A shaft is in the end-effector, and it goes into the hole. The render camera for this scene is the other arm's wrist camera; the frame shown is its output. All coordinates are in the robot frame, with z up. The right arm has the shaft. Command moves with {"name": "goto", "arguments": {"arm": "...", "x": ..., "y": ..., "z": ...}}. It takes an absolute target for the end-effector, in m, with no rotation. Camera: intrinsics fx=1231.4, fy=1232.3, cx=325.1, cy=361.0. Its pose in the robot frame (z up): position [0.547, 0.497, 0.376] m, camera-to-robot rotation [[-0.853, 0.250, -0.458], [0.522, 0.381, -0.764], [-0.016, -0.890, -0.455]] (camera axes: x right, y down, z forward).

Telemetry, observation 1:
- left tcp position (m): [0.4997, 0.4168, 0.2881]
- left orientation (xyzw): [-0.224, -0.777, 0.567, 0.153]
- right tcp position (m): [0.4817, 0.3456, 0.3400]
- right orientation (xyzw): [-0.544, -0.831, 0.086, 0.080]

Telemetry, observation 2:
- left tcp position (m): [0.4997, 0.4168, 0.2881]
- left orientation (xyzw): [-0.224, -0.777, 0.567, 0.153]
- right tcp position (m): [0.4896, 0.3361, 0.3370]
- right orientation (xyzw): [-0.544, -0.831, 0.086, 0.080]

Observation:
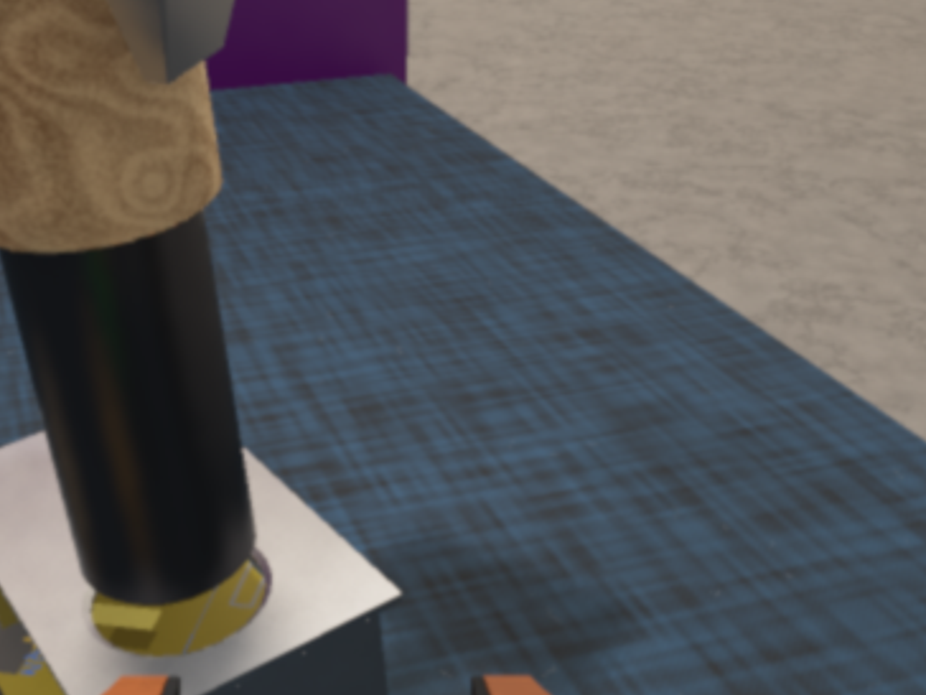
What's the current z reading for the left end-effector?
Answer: 0.2881
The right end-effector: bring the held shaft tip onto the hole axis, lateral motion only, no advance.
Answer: {"name": "goto", "arguments": {"arm": "right", "x": 0.4896, "y": 0.3361, "z": 0.3370}}
